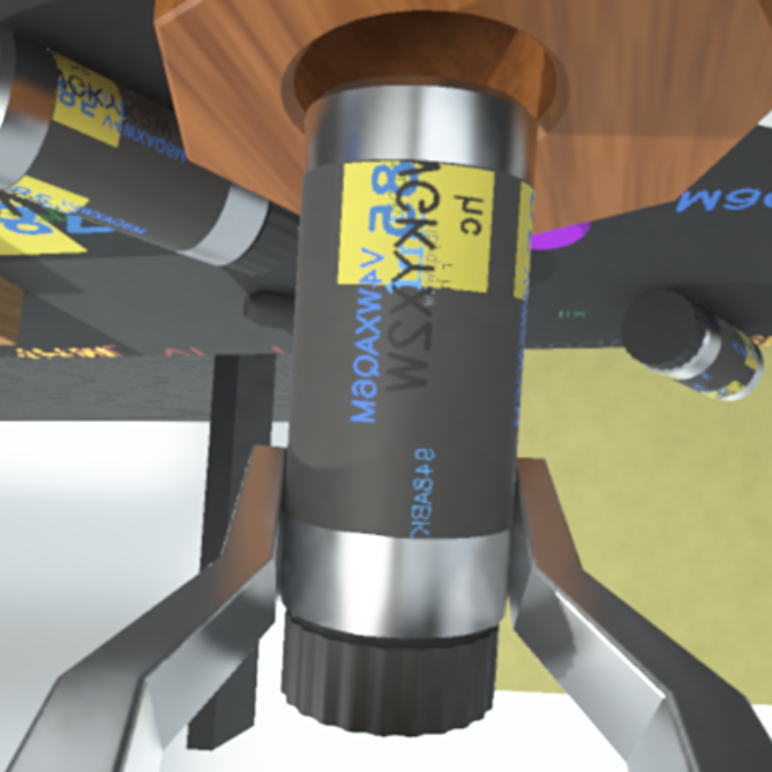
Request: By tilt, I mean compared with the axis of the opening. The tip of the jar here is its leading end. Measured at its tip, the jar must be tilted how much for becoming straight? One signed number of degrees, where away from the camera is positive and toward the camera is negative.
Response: +13.8°
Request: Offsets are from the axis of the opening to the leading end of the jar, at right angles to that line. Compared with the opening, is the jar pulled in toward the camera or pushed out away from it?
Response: Pulled in
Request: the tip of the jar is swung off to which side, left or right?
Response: right
